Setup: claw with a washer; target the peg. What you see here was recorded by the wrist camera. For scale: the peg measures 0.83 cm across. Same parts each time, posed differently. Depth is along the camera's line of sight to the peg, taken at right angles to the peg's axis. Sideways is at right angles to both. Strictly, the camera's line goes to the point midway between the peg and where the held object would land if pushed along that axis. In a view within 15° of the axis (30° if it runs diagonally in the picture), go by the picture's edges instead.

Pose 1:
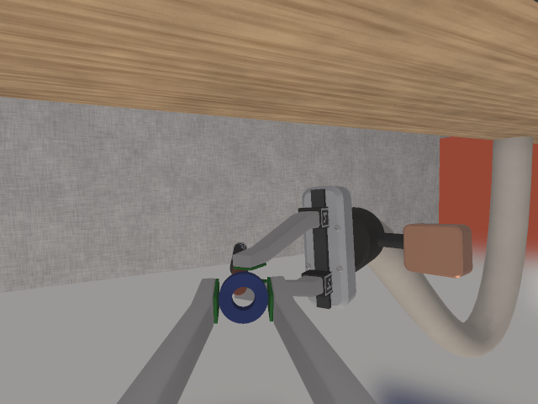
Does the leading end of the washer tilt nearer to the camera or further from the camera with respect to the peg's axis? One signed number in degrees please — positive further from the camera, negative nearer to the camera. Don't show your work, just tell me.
0
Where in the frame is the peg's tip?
(238, 287)
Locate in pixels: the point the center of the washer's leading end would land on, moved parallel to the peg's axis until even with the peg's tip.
(243, 291)

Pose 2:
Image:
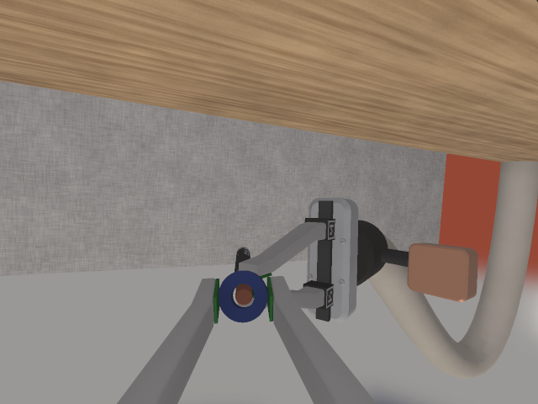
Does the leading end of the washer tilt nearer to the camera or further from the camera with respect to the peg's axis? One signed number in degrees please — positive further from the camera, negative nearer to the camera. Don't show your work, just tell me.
+13
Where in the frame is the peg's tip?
(243, 296)
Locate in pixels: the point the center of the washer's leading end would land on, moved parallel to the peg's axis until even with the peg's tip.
(244, 291)

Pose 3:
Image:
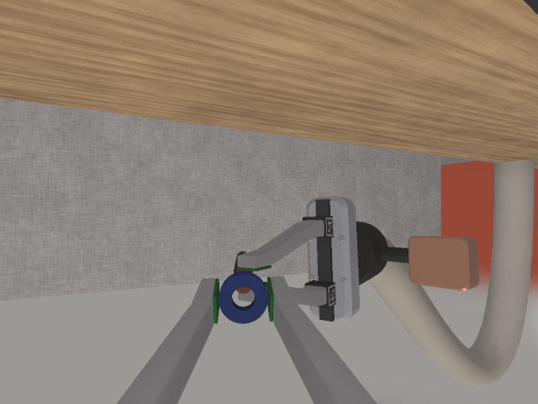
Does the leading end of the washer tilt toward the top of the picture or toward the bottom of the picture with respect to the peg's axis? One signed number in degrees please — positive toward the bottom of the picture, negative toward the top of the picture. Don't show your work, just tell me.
-4
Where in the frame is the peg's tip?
(243, 285)
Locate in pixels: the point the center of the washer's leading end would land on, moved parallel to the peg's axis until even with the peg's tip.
(243, 293)

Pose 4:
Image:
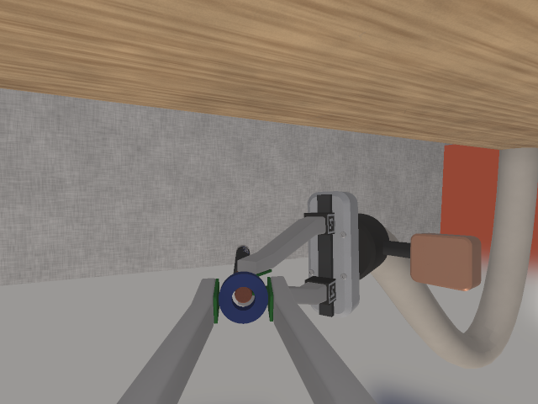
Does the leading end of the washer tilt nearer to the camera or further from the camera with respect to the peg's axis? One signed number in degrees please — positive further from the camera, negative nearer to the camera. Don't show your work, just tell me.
0
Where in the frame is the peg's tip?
(243, 294)
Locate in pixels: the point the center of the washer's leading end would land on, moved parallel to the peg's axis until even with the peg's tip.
(243, 294)

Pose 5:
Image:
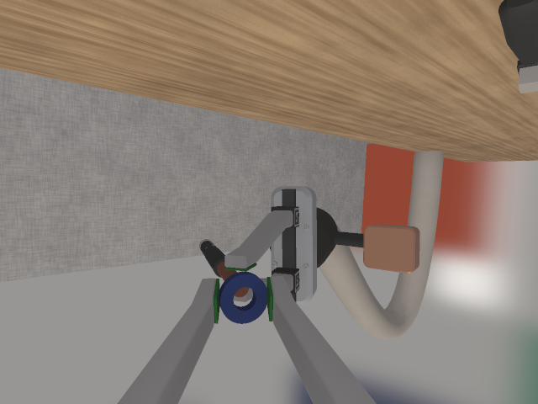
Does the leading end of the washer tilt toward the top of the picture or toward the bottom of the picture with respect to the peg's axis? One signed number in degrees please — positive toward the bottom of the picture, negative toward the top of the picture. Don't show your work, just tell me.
0
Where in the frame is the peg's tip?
(240, 289)
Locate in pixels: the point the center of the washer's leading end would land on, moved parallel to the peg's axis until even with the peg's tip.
(241, 293)

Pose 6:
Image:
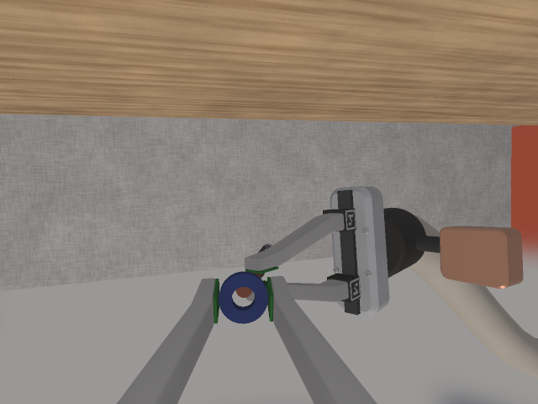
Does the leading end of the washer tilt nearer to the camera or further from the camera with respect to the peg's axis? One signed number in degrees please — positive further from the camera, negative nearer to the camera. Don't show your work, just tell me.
+6
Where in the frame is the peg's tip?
(243, 290)
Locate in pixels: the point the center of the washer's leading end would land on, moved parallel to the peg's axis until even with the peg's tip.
(246, 289)

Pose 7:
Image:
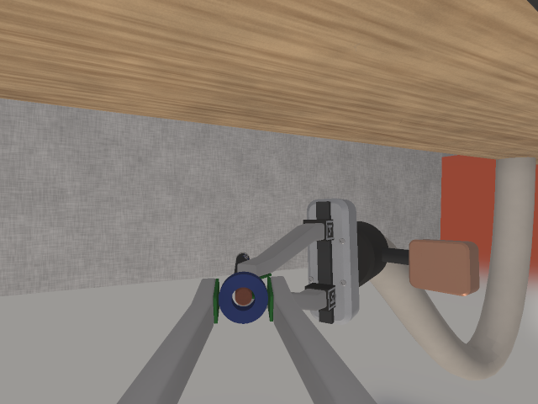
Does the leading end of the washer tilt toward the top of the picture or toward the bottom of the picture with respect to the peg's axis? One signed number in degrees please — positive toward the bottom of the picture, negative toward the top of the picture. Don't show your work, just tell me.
-4
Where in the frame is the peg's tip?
(243, 296)
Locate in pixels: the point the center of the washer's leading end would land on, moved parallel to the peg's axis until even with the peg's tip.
(243, 293)

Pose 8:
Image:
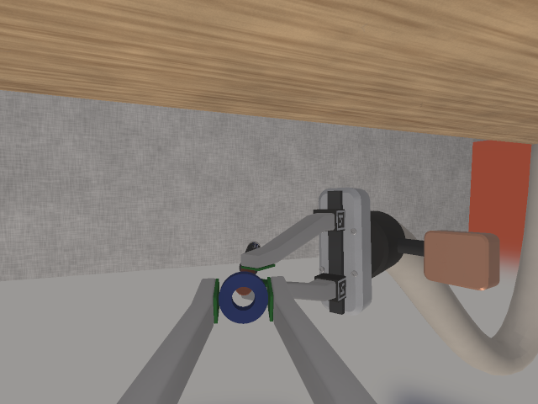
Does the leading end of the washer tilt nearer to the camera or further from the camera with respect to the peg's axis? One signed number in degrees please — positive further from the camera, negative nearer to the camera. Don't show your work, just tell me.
+1
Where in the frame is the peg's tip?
(243, 287)
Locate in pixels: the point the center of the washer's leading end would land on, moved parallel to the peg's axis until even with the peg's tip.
(243, 293)
